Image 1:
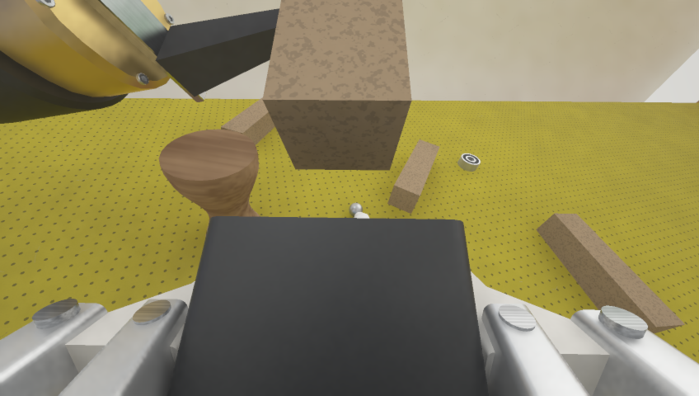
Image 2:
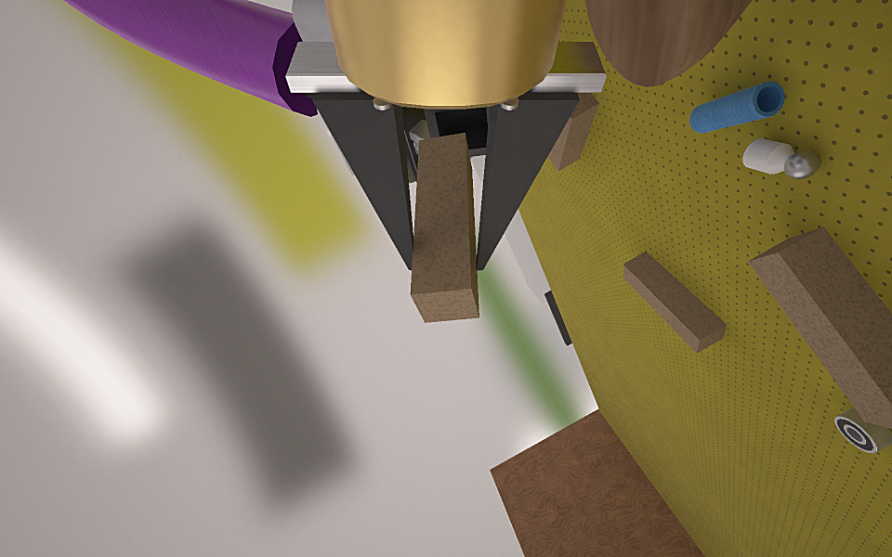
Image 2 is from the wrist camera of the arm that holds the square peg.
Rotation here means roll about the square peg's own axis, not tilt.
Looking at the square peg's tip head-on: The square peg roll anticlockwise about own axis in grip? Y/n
No
